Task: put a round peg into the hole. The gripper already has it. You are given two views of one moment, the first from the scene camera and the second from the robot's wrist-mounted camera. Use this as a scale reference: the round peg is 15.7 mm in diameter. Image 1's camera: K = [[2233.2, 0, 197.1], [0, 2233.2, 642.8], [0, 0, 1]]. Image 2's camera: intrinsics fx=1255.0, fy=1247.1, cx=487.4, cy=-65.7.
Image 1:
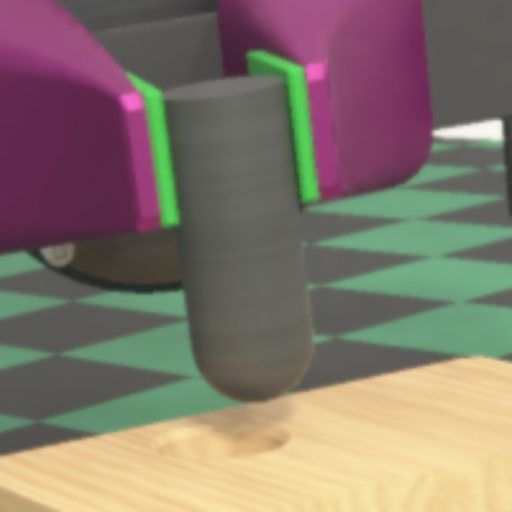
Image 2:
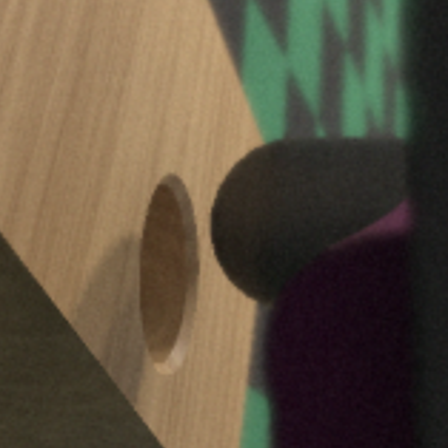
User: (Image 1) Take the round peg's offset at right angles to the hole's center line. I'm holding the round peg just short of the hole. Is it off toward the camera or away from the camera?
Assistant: It's off away from the camera.
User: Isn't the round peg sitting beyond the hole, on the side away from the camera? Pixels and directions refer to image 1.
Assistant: Yes
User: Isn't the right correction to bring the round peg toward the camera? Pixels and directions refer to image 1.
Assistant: Yes
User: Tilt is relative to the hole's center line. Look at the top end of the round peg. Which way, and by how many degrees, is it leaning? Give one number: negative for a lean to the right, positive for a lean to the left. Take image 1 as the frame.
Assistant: +4°
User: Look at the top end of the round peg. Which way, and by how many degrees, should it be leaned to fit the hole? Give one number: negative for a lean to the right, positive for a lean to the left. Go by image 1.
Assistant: -4°
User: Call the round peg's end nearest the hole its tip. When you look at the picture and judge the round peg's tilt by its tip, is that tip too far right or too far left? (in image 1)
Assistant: The tip is too far right.
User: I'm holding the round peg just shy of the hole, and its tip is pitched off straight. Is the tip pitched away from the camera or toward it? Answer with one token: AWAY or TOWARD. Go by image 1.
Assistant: AWAY
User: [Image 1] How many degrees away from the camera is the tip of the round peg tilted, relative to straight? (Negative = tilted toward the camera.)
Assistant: 2°
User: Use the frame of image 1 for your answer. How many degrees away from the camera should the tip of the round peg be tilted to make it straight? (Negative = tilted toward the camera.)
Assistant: -2°
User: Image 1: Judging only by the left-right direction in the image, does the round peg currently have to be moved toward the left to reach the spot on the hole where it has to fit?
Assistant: Yes
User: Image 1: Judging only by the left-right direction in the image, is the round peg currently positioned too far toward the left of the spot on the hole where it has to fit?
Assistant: No
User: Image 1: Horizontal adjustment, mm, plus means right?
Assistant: -5.4 mm
